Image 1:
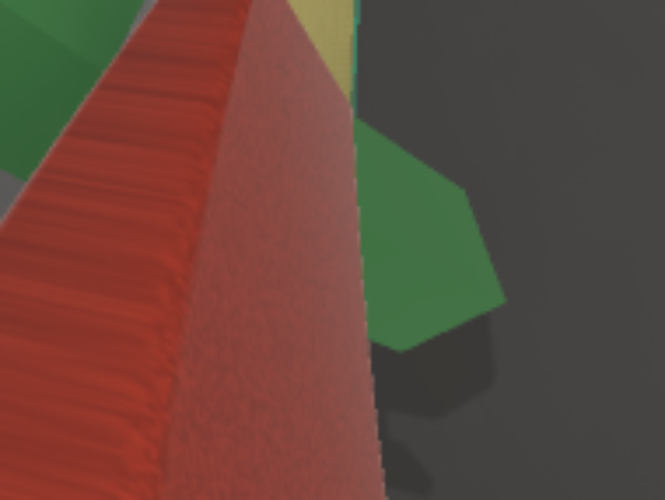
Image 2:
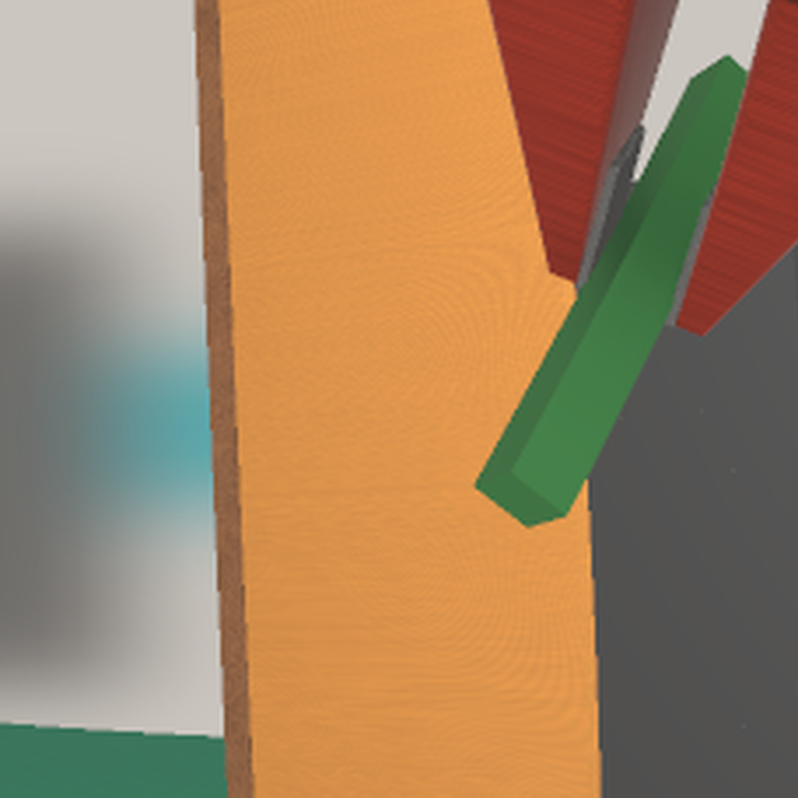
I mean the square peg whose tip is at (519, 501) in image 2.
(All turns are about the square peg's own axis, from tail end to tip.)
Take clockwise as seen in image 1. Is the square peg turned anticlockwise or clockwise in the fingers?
Anticlockwise
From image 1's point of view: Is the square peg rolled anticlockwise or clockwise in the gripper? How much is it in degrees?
30° anticlockwise
